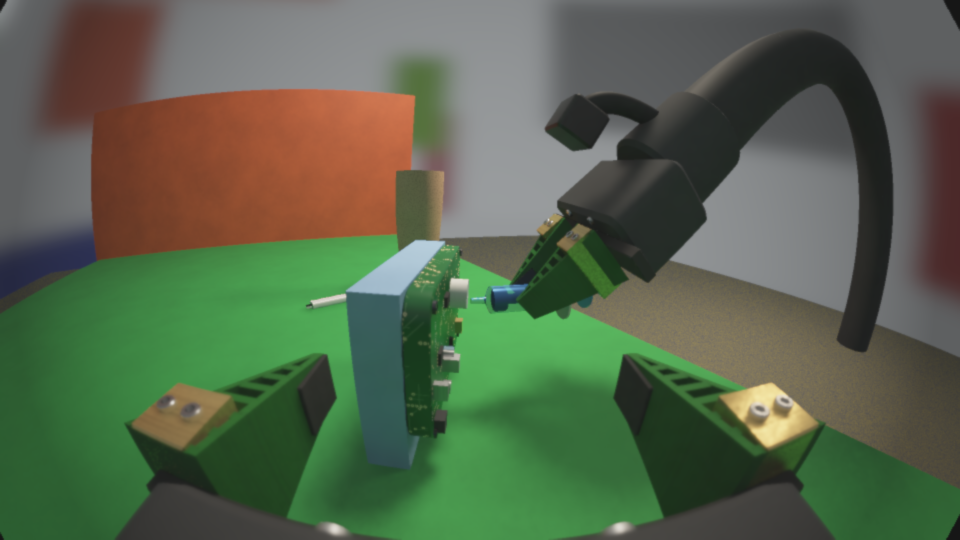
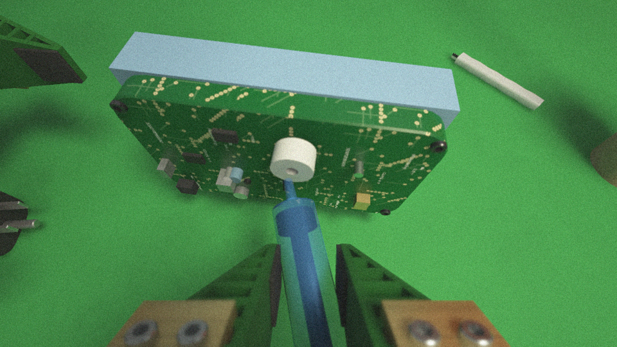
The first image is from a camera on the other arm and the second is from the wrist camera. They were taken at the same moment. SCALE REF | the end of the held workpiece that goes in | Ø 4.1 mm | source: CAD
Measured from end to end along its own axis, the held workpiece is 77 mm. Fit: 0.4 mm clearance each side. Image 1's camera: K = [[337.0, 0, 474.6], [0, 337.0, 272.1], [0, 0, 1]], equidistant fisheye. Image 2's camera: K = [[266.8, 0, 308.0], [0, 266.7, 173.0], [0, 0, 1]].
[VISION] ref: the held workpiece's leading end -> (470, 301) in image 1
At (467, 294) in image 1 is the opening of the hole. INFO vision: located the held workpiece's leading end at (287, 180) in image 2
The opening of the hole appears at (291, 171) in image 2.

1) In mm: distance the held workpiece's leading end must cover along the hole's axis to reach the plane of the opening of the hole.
2 mm
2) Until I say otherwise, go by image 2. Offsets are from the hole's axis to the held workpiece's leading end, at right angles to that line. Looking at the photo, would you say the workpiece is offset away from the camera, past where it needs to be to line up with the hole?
Yes
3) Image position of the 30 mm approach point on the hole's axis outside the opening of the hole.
(277, 251)
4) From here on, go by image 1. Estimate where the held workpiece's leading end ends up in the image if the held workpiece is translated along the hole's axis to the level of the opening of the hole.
(467, 300)
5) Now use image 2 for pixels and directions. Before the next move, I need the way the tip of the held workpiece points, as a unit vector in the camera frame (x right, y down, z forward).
[-0.21, -0.86, 0.47]
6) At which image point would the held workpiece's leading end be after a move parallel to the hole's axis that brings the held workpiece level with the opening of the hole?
(288, 175)
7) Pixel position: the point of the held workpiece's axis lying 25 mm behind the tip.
(300, 243)
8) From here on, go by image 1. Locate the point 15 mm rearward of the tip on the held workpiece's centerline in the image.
(495, 299)
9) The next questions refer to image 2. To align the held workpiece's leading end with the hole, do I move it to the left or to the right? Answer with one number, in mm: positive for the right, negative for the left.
1
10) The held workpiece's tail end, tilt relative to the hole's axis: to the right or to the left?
Right
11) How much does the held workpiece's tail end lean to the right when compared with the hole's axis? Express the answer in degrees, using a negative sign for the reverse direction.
19
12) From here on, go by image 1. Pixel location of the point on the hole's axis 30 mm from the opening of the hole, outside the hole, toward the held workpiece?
(520, 297)
